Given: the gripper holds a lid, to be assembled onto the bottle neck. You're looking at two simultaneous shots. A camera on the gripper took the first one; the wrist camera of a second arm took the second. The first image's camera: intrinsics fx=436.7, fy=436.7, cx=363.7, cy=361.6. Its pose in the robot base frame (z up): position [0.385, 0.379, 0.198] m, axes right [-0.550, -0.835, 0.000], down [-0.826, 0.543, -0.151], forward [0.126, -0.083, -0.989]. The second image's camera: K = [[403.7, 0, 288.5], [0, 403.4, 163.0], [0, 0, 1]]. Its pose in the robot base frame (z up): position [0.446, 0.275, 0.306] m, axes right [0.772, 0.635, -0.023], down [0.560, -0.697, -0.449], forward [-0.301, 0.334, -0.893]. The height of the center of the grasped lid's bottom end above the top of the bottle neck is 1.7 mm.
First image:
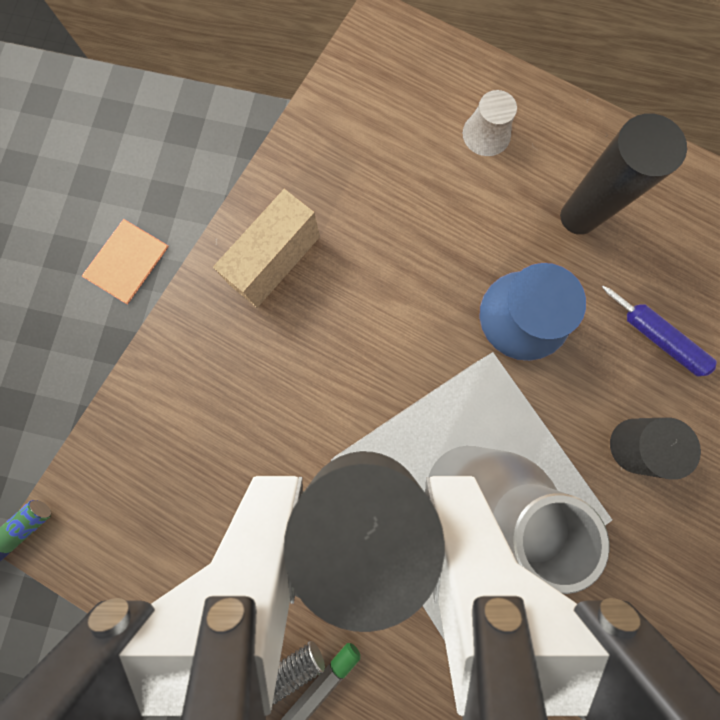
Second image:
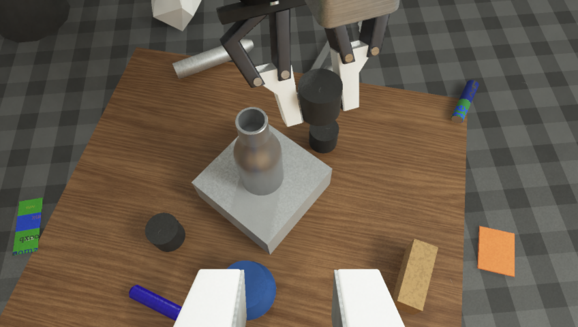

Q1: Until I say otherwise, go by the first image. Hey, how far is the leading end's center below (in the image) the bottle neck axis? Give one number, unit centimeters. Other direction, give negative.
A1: -0.62
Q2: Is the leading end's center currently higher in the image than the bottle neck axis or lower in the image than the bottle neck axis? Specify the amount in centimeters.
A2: 0.62 cm higher
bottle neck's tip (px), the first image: [562, 543]
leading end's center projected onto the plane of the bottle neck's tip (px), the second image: [319, 110]
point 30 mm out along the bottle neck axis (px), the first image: [663, 601]
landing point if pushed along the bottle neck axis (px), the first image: [364, 511]
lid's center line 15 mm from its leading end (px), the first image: [364, 534]
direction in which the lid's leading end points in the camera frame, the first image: [0.00, 0.11, 0.99]
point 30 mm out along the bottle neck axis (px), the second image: [245, 88]
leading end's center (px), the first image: [364, 512]
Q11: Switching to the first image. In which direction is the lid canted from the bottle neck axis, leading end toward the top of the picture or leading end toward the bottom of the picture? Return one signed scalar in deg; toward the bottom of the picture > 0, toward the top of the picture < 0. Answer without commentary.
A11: -2
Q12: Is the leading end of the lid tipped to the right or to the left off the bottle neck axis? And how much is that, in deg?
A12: 0°
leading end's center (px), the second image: [319, 109]
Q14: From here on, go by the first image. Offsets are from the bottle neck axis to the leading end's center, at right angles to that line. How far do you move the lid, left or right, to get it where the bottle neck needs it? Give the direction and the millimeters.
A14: 39.9 mm right
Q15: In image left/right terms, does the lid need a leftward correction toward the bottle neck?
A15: No
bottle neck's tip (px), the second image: [251, 120]
